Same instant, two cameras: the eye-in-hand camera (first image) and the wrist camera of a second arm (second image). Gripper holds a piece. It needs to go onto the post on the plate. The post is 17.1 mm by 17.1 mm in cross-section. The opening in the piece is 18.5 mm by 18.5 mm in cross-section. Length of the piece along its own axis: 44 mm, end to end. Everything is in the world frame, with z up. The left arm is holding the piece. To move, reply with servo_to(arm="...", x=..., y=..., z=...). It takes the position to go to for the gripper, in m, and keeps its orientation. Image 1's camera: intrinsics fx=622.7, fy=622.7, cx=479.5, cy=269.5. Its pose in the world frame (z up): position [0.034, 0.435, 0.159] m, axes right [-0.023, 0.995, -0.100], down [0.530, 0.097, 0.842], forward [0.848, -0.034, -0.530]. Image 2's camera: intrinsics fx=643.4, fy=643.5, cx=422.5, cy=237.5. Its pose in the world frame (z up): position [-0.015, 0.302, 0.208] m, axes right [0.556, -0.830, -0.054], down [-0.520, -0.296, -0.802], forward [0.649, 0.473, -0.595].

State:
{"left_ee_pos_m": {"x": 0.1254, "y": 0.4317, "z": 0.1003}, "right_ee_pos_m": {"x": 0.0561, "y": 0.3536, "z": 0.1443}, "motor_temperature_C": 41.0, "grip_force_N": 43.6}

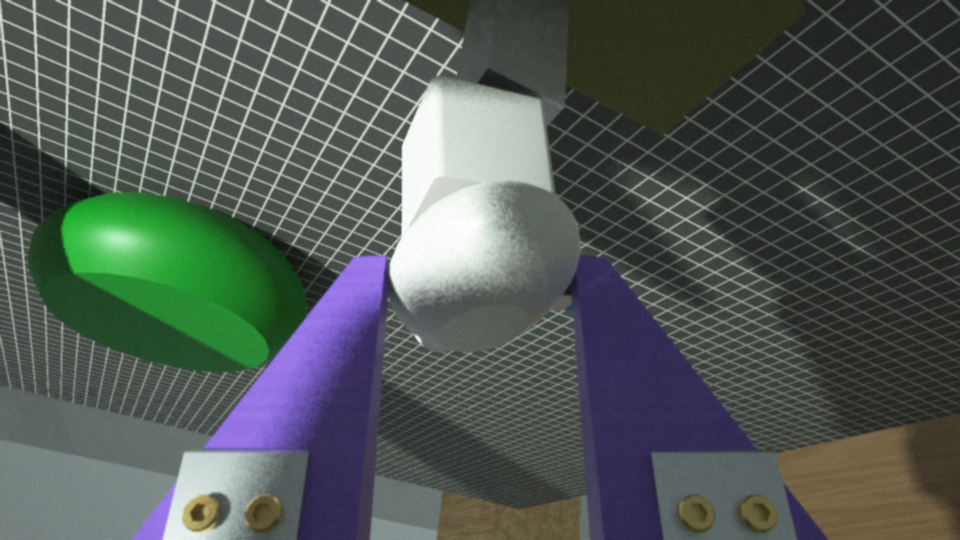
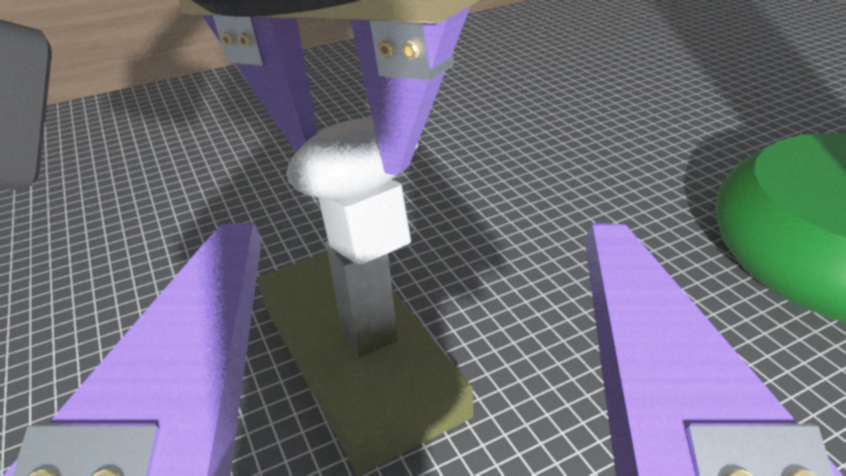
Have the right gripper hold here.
servo_to(arm="right", x=0.0561, y=0.3536, z=0.1443)
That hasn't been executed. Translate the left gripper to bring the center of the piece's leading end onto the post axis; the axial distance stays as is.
servo_to(arm="left", x=0.1252, y=0.4383, z=0.1003)
